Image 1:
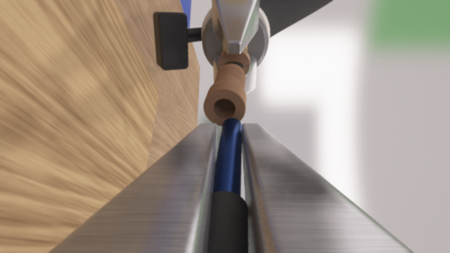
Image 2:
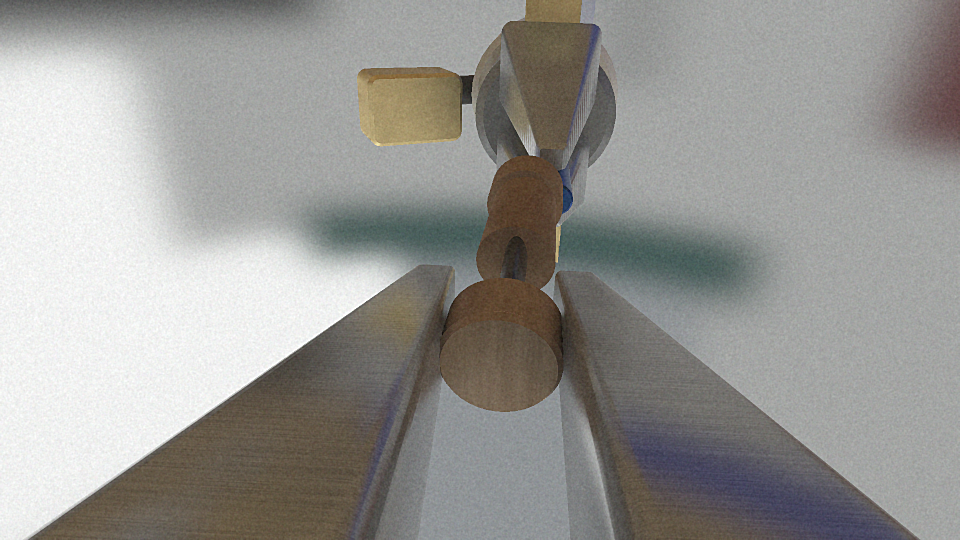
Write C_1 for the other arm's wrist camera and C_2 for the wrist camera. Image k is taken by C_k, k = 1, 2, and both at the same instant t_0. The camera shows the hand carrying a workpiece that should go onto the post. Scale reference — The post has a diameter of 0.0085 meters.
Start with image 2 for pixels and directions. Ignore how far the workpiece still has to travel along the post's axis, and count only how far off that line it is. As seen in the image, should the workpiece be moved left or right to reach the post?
Right
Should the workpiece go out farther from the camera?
Yes
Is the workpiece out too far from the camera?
No
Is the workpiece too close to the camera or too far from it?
Too close
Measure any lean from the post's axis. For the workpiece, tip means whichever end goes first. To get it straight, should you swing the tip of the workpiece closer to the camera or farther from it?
farther
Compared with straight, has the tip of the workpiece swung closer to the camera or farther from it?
closer
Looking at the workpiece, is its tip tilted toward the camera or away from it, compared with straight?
toward
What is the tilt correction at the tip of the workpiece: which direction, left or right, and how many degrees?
Left, 2°
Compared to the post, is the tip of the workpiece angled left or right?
Right.
